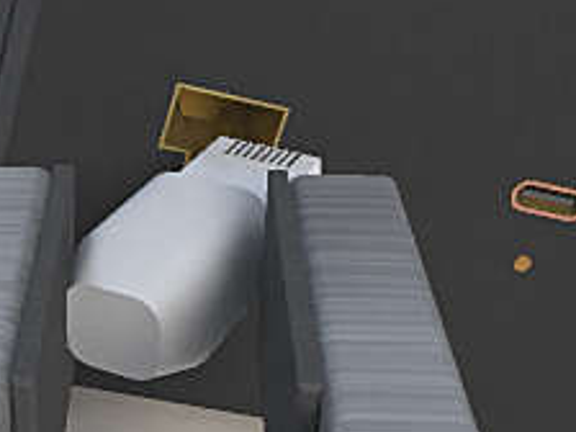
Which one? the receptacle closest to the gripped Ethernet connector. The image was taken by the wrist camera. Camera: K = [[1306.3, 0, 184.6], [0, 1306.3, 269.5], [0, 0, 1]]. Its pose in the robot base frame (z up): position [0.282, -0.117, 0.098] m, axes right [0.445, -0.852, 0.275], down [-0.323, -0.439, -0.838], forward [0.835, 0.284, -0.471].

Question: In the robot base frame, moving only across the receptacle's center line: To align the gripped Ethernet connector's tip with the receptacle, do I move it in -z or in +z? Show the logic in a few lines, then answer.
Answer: Move right ≈ -3.2 mm, along [0.46, -0.70, 0.55]
Move away from the camera ≈ -4.7 mm, along [0.30, -0.46, -0.84]
z: -3.2 × 0.55 + -4.7 × -0.84 = 2.2 mm
=> +z

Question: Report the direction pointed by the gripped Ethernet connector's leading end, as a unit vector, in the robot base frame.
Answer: [0.99, 0.04, 0.13]

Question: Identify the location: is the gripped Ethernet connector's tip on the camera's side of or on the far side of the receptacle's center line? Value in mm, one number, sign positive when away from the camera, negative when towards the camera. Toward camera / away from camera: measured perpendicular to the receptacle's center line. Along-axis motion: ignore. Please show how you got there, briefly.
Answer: Leading end at (269, 174), receptacle at (223, 127)
Gap along the axis ≈ 4.7 mm
Pushed straight in, it lands at (262, 155)
Its miss has a component of 38.1 px away from the camera
Scale that way ≈ 8.13 px/mm
Offset = 38.1 / 8.13 = 4.7 mm
=> 4.7

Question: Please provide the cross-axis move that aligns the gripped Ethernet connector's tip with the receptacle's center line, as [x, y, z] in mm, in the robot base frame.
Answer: [-2.9, 4.4, 2.2]

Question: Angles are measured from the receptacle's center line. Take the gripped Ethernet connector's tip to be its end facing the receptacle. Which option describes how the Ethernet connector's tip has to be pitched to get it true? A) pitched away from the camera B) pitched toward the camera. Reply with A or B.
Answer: B

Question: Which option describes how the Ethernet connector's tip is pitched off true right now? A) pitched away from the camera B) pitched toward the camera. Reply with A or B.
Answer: A

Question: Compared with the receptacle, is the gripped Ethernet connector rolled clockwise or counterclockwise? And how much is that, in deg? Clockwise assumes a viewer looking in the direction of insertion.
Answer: counterclockwise, 15°

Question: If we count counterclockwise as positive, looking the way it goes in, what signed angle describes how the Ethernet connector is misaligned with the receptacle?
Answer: 15°

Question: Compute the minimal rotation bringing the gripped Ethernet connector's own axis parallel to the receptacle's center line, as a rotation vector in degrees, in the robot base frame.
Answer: [-4, 7, 31]

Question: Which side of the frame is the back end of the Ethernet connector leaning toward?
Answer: Left

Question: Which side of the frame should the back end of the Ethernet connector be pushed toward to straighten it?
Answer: Right
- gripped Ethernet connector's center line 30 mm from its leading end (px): (139, 304)
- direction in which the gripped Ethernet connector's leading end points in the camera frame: [0.44, -0.45, 0.78]
